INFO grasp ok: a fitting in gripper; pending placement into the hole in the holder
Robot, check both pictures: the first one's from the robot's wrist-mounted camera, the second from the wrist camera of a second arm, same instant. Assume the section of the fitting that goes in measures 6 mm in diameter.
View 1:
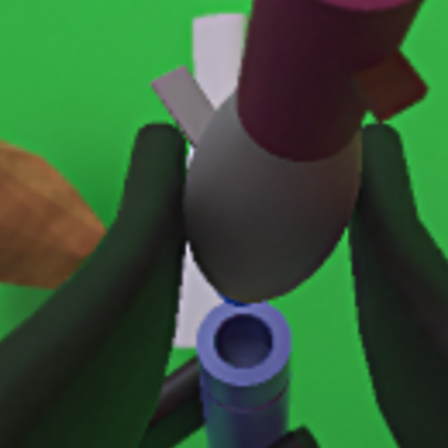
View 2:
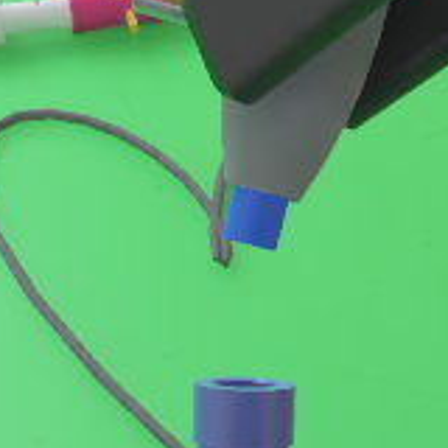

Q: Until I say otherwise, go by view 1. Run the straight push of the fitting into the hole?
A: Not yet. Swing the fitting's tail end 7 degrees left and 11 degrees away from the camera, pivoting on its tip. Then push it straight in.
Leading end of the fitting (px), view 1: (239,280)
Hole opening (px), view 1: (244,340)
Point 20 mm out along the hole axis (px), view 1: (240,256)
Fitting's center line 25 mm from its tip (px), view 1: (268,195)
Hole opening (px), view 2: (244,383)
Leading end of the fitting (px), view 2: (249,244)
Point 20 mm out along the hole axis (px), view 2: (250,195)
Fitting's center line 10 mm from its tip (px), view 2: (273,150)
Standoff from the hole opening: 15 mm
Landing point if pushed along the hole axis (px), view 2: (245,383)
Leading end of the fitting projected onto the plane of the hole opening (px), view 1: (242,341)
